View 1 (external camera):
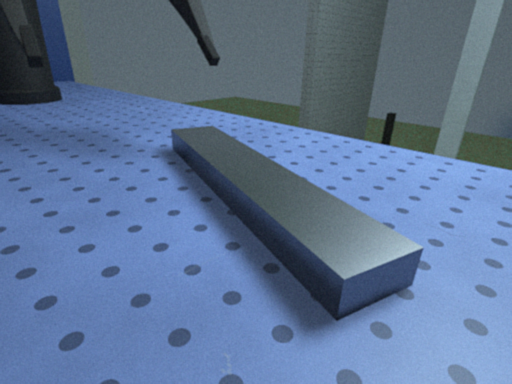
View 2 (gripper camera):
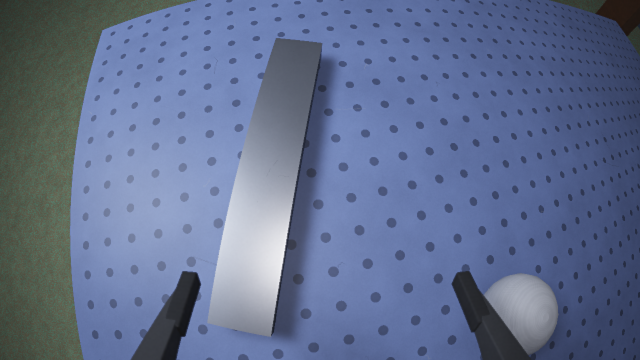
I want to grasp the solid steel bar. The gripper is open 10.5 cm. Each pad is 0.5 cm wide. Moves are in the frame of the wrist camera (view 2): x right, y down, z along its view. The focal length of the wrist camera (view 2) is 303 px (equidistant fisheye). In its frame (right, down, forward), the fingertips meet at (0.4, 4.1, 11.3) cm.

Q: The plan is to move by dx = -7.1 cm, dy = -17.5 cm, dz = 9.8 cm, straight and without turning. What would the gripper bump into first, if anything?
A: Nothing

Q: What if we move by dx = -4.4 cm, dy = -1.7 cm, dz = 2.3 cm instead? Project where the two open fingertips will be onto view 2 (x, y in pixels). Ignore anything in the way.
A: (138, 223) and (347, 232)

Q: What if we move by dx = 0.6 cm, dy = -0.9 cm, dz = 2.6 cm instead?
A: (231, 244) and (444, 245)

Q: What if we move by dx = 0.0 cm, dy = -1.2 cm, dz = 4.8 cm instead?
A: (231, 229) and (419, 231)

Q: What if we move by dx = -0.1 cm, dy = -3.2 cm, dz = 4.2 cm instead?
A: (226, 194) and (423, 197)
